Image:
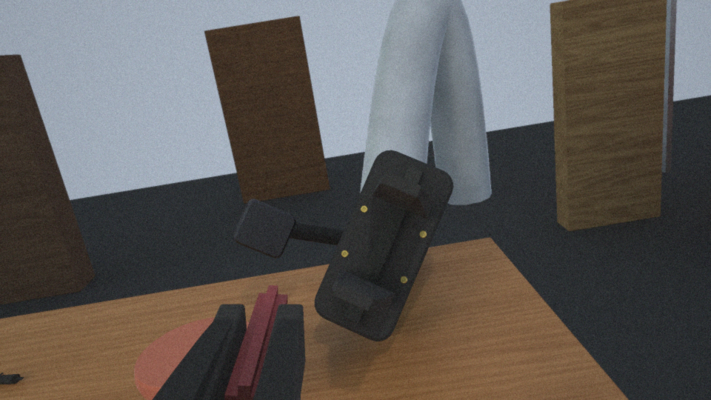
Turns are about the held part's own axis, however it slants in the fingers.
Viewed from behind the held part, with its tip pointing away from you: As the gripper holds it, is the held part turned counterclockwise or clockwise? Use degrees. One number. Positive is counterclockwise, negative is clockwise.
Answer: -4
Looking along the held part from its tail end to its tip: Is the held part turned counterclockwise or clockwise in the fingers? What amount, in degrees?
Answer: Clockwise, 4°
